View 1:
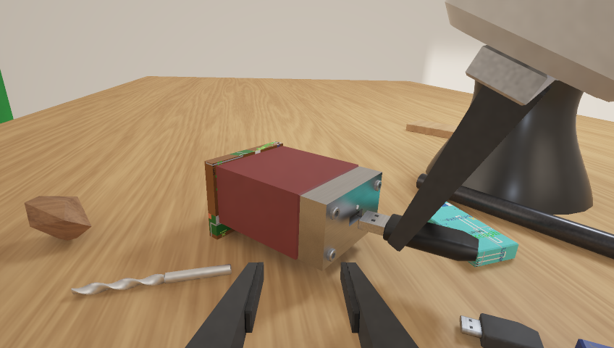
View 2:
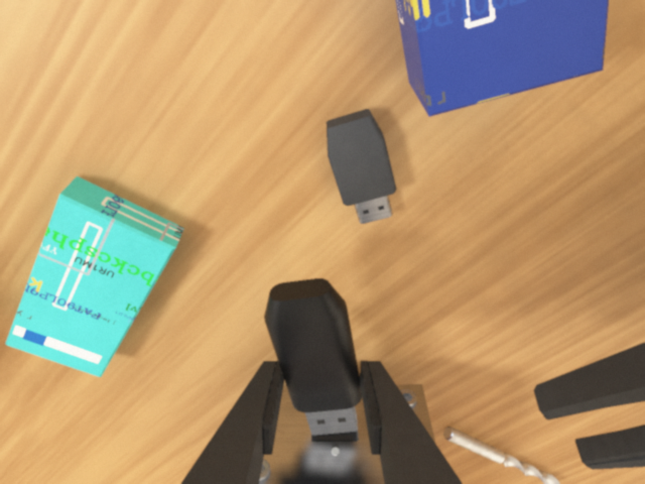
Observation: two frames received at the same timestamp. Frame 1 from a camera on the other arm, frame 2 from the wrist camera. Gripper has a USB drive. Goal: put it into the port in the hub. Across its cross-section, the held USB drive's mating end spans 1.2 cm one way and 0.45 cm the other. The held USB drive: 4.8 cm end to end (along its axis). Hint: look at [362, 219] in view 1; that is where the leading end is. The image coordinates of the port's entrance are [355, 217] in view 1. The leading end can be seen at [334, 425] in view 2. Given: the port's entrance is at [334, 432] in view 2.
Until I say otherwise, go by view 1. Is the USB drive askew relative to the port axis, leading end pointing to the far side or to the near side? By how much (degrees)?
Near side, 8 degrees
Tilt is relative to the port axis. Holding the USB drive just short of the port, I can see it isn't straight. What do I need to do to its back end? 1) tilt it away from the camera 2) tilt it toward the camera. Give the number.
2
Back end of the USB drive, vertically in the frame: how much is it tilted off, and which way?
4°, up
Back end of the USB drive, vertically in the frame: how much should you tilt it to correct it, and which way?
4°, down
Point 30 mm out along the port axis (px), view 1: [419, 239]
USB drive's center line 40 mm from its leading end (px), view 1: [455, 244]
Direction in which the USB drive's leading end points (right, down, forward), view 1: [-0.88, -0.20, 0.43]
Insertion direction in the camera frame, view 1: [-0.79, -0.24, 0.56]
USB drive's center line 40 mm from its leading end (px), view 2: [306, 317]
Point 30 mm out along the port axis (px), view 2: [337, 357]
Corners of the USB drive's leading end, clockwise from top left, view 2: [312, 420], [356, 415], [357, 431], [311, 435]
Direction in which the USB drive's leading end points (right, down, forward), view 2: [0.16, 0.81, 0.57]
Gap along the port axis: 3 mm
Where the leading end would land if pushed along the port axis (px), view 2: [334, 432]
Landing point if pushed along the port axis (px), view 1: [356, 217]
